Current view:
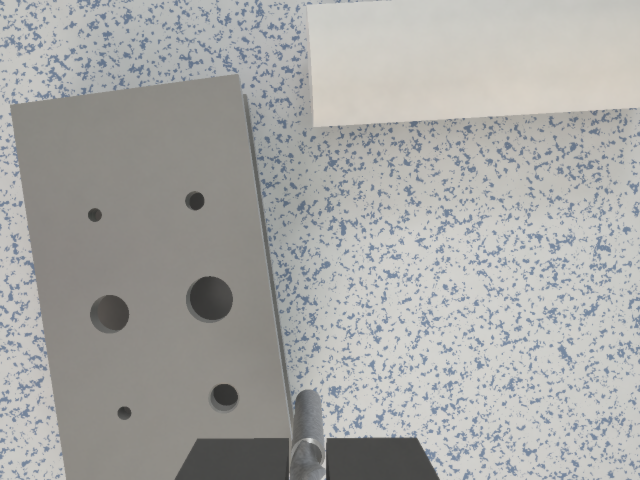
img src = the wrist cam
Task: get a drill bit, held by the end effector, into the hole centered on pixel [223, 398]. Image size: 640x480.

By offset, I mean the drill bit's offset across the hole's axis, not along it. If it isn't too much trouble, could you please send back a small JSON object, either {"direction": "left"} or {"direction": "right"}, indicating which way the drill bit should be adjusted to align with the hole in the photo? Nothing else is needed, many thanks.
{"direction": "left"}
